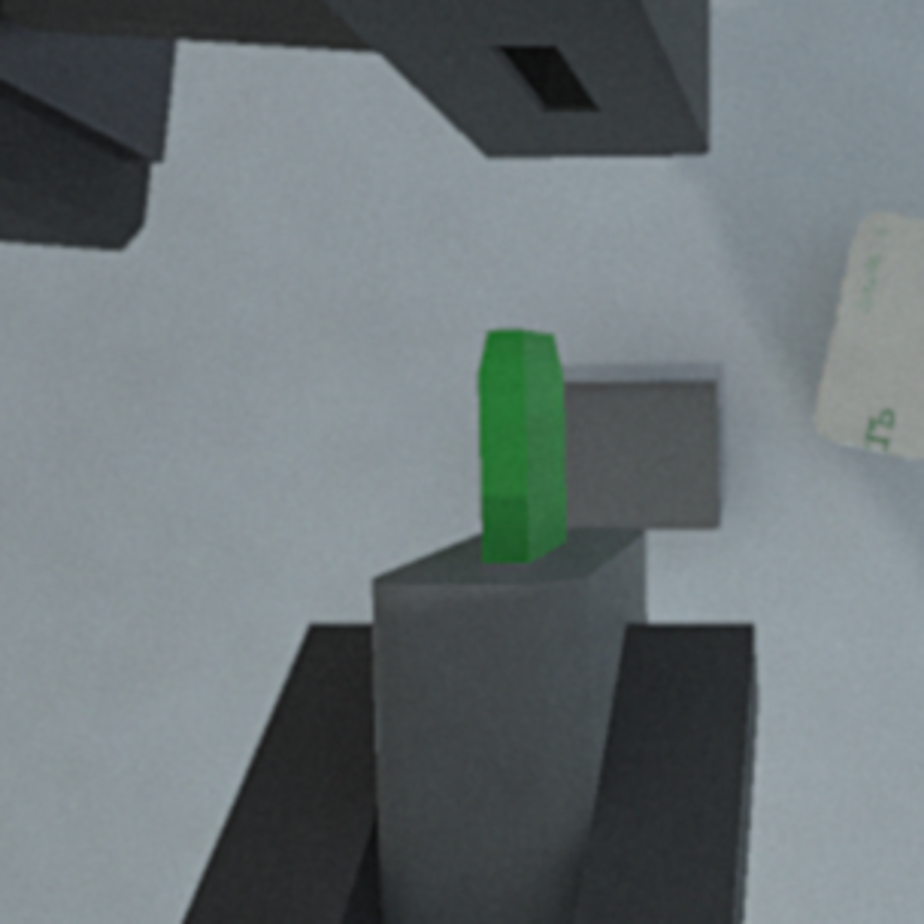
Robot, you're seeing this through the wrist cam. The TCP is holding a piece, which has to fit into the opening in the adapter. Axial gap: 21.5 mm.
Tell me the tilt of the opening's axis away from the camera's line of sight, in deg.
72°
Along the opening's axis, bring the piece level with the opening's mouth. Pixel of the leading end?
(524, 82)
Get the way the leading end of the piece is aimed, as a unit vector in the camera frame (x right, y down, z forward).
[-0.01, -1.00, -0.07]
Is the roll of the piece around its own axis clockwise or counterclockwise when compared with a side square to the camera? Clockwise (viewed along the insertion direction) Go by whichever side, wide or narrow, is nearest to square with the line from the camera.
counterclockwise
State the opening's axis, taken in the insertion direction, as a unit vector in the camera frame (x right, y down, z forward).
[0.00, -1.00, 0.05]
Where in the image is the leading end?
(522, 331)
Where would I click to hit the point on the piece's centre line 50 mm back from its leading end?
(534, 907)
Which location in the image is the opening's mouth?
(548, 81)
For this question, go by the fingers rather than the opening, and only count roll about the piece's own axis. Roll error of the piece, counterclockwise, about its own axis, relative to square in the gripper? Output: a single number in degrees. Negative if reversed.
0
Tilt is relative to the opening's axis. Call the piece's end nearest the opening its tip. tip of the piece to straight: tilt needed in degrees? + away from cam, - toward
+7°
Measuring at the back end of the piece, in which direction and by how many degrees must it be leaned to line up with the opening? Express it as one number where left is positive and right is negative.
+2°
